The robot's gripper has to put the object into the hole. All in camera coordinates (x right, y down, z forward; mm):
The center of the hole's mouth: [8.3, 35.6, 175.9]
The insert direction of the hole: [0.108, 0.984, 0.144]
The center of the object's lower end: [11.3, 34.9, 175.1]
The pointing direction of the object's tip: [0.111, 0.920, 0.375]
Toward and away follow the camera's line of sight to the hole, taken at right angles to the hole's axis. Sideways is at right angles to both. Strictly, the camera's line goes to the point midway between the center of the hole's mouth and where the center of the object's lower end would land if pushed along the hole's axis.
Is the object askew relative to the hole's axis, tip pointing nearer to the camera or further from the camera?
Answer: further
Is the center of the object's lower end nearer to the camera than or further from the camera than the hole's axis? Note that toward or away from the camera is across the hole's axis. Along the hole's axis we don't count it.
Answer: nearer
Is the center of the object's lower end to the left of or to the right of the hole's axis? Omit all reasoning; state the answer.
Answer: right
